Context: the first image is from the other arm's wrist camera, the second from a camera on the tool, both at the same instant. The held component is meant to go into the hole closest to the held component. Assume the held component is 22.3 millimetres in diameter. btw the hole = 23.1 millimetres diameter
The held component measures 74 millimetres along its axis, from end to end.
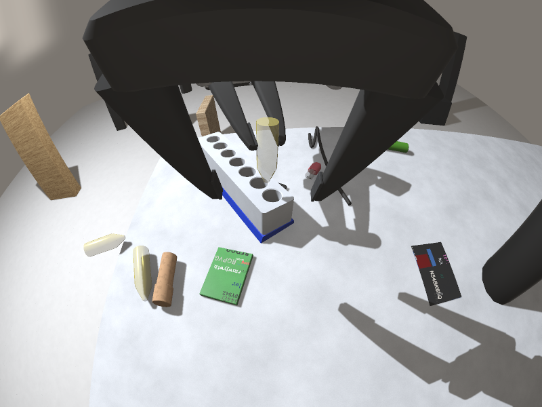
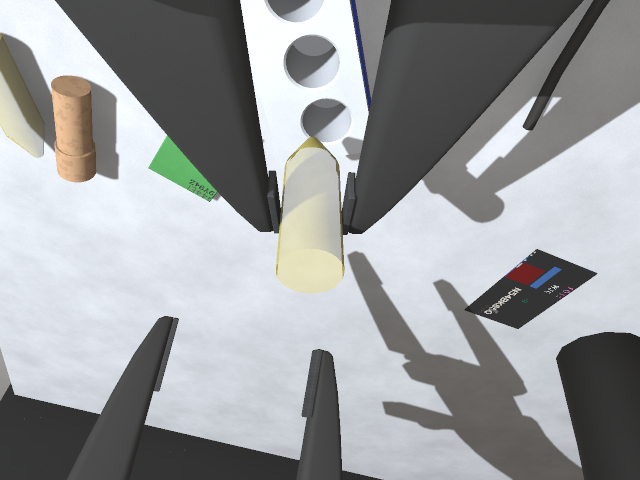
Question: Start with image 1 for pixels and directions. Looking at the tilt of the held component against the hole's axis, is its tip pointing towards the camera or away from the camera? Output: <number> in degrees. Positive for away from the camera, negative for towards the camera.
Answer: 0

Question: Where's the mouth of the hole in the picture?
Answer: (272, 195)

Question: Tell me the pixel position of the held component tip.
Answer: (266, 181)

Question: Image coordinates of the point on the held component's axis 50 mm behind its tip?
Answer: (267, 143)

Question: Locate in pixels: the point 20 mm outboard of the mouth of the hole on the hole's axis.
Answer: (272, 182)

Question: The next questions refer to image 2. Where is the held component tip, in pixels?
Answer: (312, 142)

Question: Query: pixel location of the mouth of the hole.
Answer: (327, 122)

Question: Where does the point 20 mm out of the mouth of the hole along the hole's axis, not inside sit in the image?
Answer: (327, 147)

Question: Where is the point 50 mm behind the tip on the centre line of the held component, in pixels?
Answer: (311, 220)

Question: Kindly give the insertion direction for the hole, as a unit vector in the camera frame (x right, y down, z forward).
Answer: [0.00, -0.71, 0.70]

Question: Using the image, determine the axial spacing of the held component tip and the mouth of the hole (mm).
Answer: 21 mm

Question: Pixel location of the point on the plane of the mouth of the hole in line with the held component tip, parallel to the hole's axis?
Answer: (313, 117)

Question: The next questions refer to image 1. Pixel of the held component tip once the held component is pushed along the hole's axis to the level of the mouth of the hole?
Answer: (266, 194)
